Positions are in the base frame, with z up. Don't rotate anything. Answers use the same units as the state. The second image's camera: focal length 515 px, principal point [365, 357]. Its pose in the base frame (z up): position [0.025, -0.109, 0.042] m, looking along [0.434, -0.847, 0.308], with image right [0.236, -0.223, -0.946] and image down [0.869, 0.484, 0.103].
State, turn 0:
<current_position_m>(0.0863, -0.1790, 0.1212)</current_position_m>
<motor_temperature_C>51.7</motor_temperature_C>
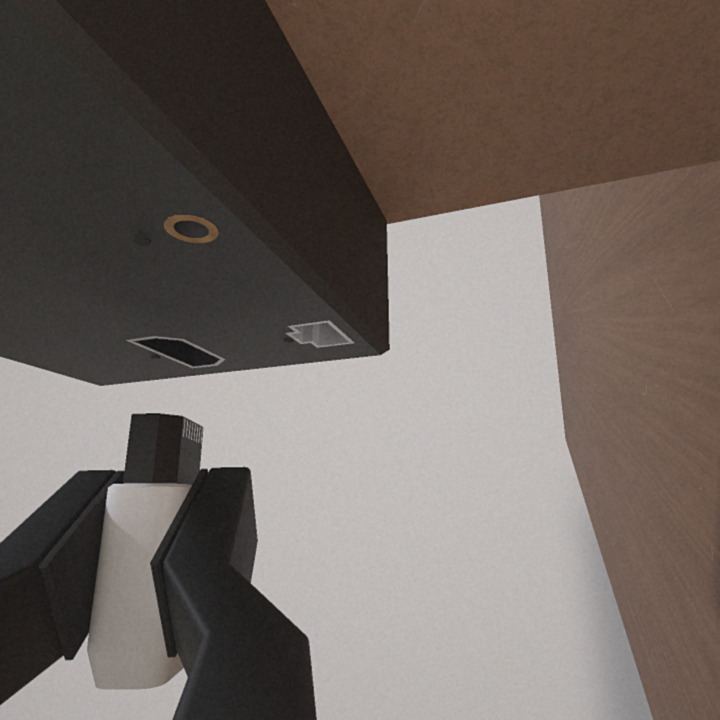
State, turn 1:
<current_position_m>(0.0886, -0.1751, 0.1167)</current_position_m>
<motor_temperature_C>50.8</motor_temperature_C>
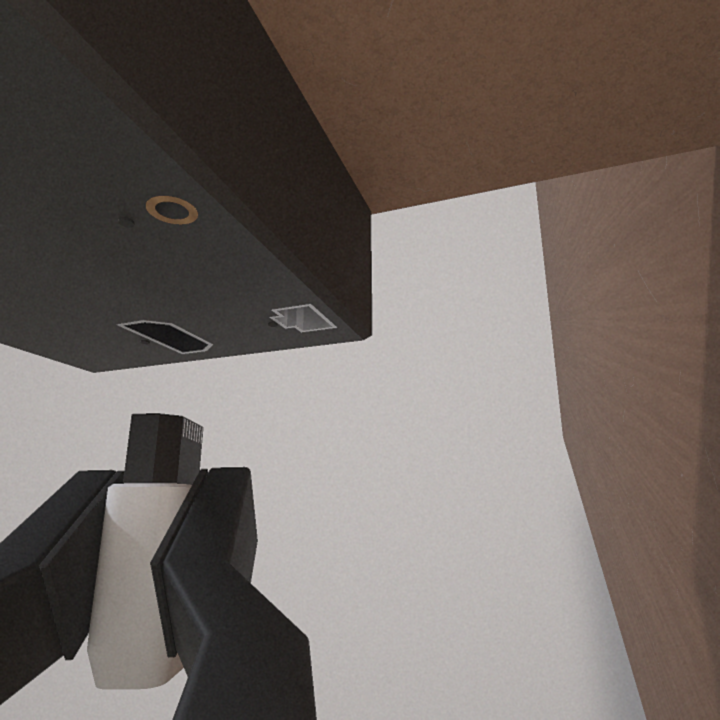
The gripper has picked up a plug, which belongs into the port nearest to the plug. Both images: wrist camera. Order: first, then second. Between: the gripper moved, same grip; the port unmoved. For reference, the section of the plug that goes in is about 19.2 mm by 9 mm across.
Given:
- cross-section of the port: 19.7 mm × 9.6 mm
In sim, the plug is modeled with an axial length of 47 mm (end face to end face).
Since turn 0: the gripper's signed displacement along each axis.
(0.0023, 0.0039, -0.0045)
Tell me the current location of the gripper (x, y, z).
(0.0886, -0.1751, 0.1167)
